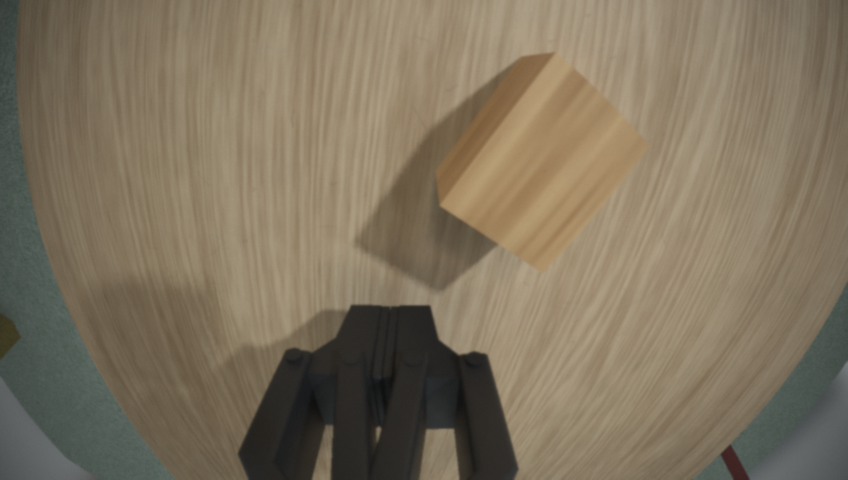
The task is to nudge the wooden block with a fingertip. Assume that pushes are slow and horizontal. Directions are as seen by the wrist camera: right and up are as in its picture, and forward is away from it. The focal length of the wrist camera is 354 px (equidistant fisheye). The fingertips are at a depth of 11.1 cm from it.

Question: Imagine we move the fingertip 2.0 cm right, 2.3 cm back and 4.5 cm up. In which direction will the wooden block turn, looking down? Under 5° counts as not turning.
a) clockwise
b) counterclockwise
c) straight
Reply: a

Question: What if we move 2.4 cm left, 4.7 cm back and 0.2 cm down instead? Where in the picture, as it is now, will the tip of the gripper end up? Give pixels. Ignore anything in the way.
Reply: [262, 393]
